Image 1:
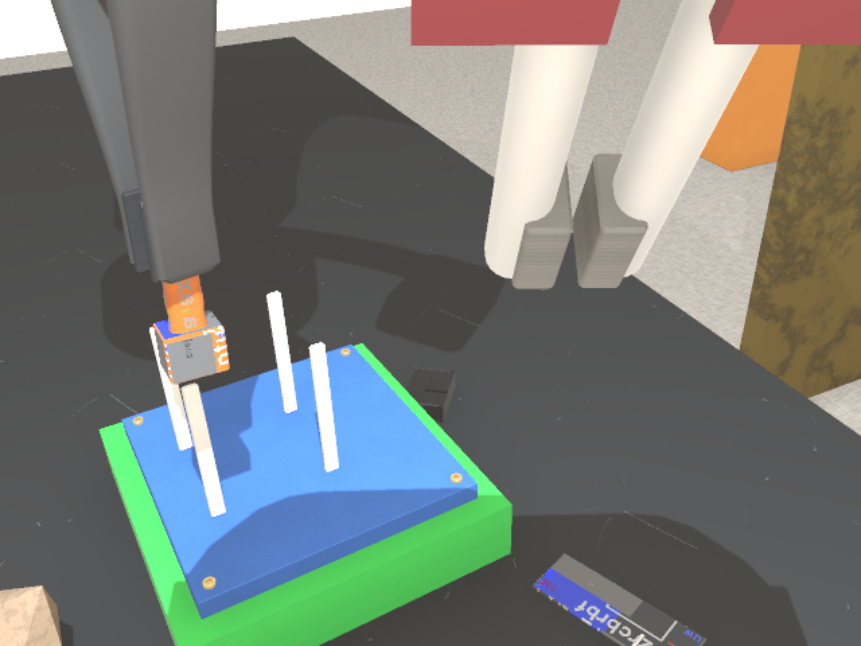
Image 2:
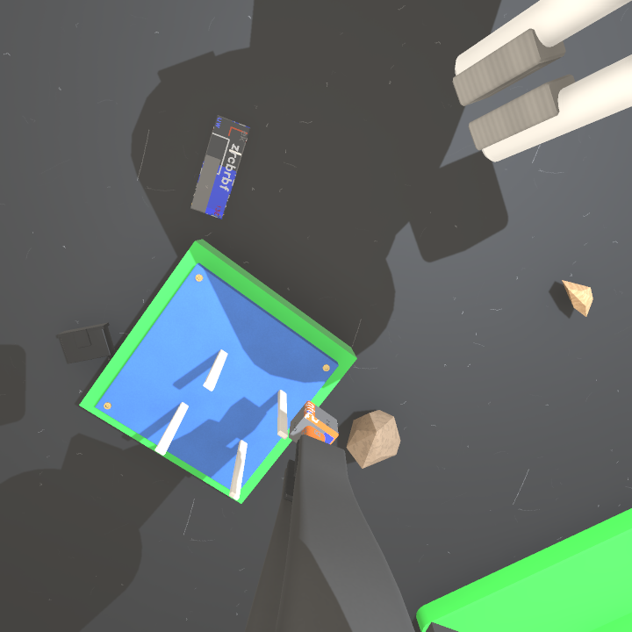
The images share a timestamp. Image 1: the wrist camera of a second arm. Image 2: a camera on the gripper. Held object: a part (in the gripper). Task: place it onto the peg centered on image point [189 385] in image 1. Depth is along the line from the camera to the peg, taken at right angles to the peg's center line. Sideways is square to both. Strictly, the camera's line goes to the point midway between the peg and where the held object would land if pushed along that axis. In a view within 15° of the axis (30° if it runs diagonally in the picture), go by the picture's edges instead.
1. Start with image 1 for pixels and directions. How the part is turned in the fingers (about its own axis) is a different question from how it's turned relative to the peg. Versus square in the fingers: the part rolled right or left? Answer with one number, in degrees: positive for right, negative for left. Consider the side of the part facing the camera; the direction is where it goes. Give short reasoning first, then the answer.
Across its leading end, its midline runs from (165, 374) to (223, 359)
Square in the fingers, that would run from (168, 377) to (220, 356)
So it's rolled about 14° left
Answer: -14

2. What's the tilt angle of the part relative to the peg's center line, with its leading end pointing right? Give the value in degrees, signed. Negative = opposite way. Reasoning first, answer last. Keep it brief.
Leading end at (195, 366)
20 mm back along its center line: (184, 301)
If it were straight, that would be at (181, 304)
The difference has a component of 3.5 px right
At about 3.94 px/mm, that's 3.5 / 3.94 = 0.9 mm
Its rear end leans asin(0.9 / 20) = 3° that way, so its leading end points left
Answer: -3

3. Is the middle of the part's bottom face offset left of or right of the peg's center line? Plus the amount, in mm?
right, 2.7 mm

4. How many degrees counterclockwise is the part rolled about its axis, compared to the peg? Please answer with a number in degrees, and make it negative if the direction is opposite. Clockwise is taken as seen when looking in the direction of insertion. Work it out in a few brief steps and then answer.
Across its leading end, its midline runs from (165, 374) to (223, 359)
Matched to the peg, that would run from (165, 374) to (223, 359)
So it's rolled about 0°
Answer: 0

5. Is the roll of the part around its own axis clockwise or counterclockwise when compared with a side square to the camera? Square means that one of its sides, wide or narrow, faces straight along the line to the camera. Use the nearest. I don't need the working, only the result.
counterclockwise

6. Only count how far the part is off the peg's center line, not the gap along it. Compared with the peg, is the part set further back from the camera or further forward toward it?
Further forward

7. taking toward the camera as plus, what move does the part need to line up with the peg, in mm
-21.3 mm
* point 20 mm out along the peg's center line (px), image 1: (176, 331)
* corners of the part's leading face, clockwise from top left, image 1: (159, 363), (215, 348), (230, 369), (172, 385)
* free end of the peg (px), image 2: (282, 435)
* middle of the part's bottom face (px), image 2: (313, 421)
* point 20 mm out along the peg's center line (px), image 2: (282, 457)
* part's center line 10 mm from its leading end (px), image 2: (313, 432)
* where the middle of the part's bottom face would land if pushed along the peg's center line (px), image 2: (310, 402)
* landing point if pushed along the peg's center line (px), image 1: (207, 424)

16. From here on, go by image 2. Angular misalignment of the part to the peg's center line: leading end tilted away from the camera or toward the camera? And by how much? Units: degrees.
0°

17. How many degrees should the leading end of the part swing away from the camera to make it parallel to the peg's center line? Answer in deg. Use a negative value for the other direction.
0
